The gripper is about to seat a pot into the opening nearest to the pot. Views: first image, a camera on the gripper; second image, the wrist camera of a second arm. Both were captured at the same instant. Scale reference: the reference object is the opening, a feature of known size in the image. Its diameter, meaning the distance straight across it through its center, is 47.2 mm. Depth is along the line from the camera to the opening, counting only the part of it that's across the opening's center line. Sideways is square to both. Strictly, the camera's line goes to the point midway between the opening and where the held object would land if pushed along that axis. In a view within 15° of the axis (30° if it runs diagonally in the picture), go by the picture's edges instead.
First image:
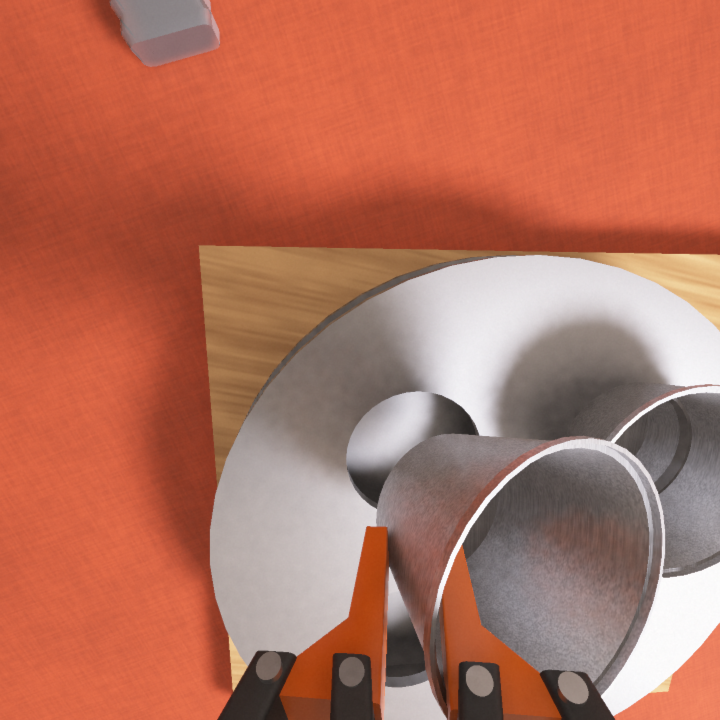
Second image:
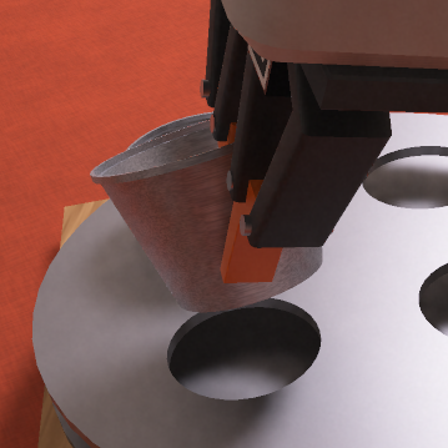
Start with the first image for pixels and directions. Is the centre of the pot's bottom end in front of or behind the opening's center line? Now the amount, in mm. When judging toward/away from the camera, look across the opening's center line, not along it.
7 mm behind
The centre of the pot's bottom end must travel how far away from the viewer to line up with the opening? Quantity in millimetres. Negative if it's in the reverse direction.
-7
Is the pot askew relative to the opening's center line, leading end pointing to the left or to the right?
Left
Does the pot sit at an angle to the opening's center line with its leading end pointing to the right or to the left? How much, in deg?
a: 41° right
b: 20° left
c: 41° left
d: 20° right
b
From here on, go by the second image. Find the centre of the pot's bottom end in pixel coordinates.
(250, 279)
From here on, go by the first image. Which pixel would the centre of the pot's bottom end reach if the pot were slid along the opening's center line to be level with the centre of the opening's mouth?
(424, 470)
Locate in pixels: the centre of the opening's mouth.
(414, 456)
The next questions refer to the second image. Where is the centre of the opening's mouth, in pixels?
(243, 344)
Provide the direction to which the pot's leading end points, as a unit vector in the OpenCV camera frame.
[0.29, 0.89, 0.34]
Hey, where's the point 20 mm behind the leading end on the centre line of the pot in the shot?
(229, 214)
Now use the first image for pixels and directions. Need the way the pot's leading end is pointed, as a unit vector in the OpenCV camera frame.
[-0.40, -0.10, 0.91]
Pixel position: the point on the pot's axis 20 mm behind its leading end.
(487, 538)
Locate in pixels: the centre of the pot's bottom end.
(442, 505)
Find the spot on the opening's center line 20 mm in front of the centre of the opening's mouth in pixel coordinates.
(429, 488)
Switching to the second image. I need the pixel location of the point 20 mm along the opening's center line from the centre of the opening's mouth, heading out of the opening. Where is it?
(233, 292)
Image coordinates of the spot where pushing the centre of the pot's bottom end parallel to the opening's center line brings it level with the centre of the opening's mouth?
(259, 333)
